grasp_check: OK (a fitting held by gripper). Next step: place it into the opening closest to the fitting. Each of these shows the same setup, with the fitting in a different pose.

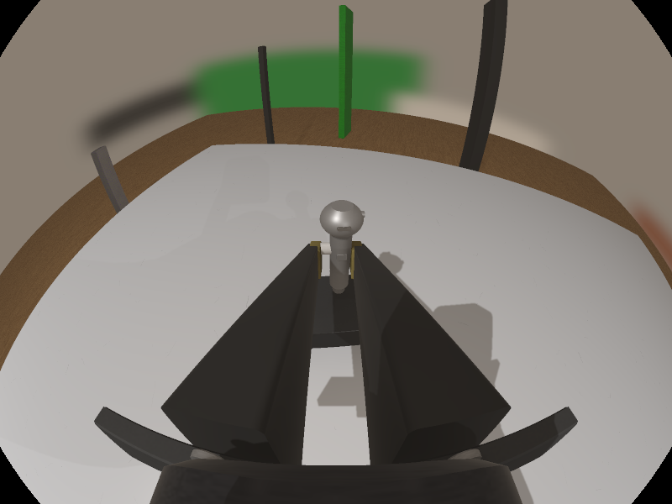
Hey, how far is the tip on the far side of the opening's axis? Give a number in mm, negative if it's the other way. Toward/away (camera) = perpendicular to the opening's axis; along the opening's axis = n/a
-4.7

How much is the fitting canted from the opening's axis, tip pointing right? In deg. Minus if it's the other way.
-1

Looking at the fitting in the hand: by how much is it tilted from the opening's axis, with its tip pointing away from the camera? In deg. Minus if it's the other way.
-1
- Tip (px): (338, 289)
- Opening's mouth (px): (339, 288)
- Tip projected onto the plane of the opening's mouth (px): (338, 293)
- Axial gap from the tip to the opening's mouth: 5.3 mm

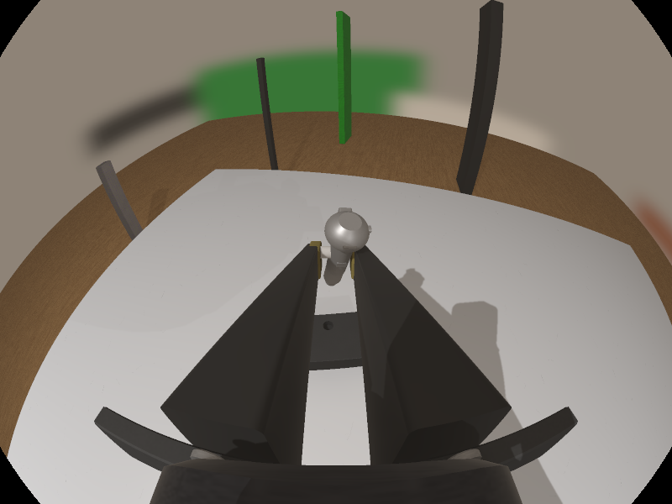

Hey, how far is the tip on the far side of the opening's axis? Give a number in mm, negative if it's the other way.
-0.8

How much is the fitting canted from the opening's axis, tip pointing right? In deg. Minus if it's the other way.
-9

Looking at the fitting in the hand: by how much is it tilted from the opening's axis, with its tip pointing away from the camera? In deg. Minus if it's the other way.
15
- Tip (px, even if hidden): (331, 280)
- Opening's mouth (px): (328, 325)
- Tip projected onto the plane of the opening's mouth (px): (333, 325)
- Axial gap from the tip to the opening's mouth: 62.3 mm

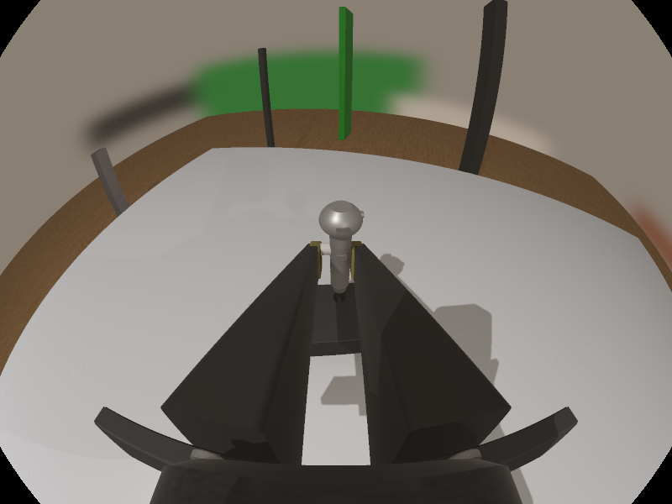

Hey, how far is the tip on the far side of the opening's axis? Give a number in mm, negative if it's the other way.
0.0

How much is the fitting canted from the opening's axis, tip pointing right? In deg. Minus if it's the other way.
0

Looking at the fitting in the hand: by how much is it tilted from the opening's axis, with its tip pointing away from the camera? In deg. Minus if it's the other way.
0
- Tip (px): (339, 288)
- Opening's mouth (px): (339, 297)
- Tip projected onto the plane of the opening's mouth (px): (339, 297)
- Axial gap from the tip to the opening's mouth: 9.4 mm

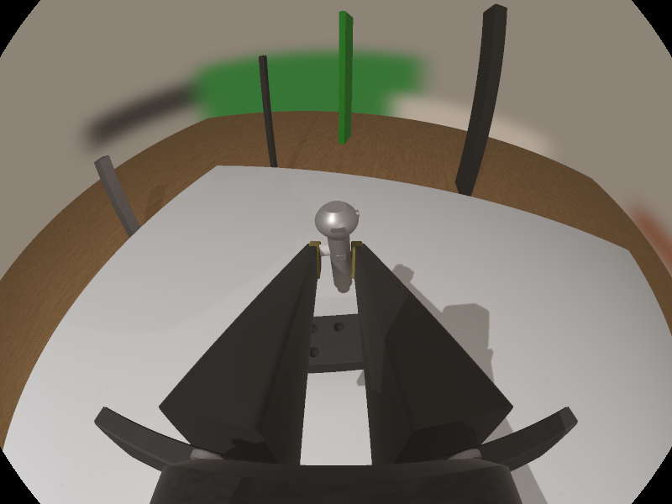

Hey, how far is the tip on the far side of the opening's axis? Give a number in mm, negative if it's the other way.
-3.5

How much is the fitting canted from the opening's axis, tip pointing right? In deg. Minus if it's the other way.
5

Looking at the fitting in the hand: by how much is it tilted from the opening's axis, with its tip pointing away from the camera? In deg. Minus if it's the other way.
0
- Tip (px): (343, 288)
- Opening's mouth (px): (338, 326)
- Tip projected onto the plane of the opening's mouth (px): (341, 330)
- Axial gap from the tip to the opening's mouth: 58.3 mm

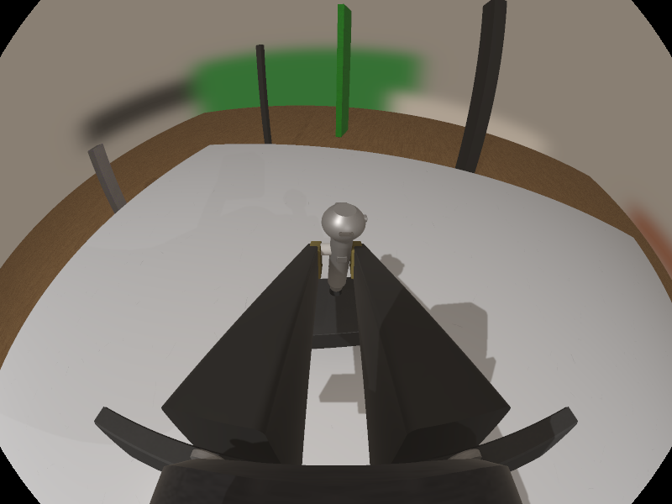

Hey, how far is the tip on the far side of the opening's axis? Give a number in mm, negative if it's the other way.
-3.8

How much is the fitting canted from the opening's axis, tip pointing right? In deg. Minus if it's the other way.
-3

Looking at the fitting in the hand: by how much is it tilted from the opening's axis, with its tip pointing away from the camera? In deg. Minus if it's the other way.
3
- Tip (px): (336, 286)
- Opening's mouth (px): (335, 290)
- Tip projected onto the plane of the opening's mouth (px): (335, 295)
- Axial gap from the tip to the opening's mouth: 9.6 mm

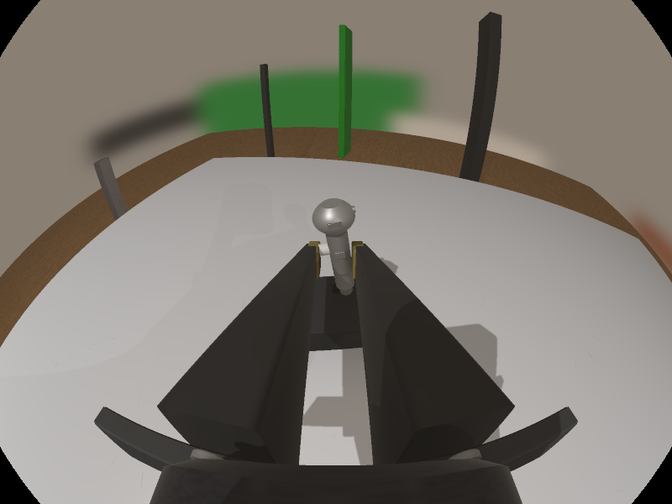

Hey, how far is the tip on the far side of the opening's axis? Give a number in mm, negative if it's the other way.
-2.6

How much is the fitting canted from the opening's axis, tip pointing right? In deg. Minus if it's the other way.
8

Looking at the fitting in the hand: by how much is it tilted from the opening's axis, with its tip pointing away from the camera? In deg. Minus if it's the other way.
0
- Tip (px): (346, 290)
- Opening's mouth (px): (338, 288)
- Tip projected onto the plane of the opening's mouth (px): (346, 291)
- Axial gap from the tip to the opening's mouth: 0.7 mm
